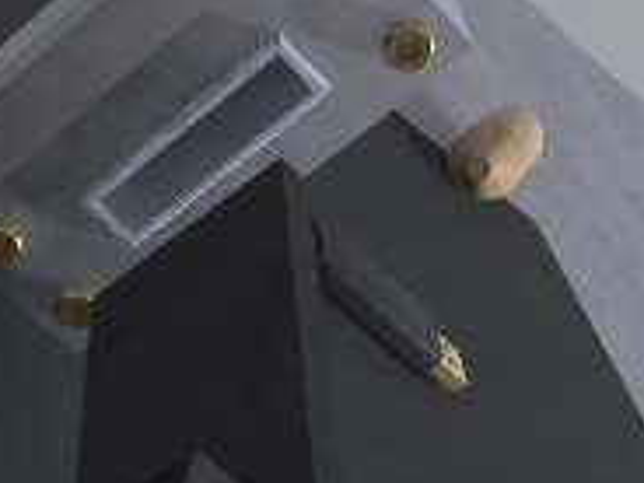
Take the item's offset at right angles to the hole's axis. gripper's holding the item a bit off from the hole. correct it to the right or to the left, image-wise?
to the right
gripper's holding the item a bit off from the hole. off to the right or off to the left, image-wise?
to the left
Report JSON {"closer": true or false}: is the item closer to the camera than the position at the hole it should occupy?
{"closer": false}
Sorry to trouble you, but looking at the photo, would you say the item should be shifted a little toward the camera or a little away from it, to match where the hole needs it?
toward
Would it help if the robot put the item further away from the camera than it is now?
No
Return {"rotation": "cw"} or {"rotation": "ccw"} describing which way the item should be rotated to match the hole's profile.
{"rotation": "ccw"}
